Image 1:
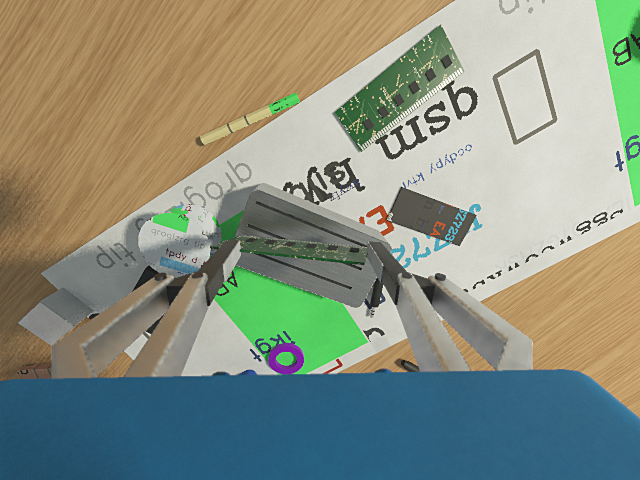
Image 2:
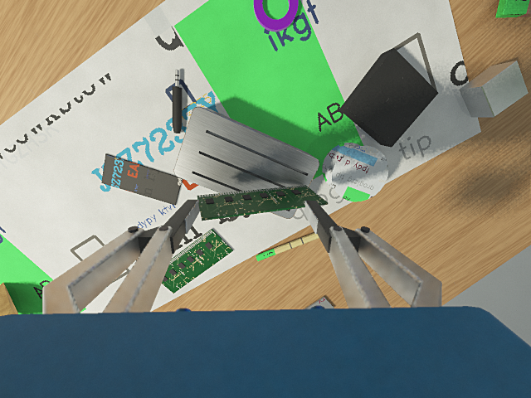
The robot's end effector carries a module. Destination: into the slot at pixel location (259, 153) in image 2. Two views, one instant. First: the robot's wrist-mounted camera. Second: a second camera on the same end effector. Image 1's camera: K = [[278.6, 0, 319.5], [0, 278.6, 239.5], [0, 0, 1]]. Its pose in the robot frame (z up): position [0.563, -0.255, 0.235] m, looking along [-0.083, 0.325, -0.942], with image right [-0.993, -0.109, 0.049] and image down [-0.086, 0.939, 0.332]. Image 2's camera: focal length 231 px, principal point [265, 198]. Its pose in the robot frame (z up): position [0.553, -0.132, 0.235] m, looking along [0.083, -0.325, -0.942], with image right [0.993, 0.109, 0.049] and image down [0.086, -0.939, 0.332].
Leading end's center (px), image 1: [301, 241]
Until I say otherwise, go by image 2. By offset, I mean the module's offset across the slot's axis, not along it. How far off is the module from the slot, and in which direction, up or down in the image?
28.0 mm down
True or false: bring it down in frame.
False
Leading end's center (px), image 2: [255, 190]
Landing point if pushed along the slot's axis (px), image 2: [255, 185]
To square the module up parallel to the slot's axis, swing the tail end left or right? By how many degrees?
Left, 17 degrees
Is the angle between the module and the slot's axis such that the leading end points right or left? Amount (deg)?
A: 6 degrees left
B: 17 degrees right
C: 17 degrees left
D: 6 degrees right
C
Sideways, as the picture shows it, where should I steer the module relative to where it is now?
Further right
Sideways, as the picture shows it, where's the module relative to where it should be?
Too far left
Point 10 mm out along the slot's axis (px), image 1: [297, 274]
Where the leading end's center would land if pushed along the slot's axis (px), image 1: [301, 234]
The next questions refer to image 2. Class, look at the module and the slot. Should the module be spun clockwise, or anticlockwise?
clockwise
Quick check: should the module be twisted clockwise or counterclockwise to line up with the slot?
clockwise
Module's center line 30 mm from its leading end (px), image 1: [286, 252]
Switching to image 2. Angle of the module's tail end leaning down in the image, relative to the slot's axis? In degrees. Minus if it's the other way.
7
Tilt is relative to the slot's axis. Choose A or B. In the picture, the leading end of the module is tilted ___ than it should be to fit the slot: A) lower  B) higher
B
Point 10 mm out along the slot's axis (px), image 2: [259, 155]
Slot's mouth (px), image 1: [297, 268]
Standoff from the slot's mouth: 15.8 mm
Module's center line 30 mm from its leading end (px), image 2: [267, 206]
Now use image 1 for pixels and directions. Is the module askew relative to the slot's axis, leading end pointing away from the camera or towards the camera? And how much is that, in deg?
Away, 6 degrees
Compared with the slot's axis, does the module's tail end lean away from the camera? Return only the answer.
No
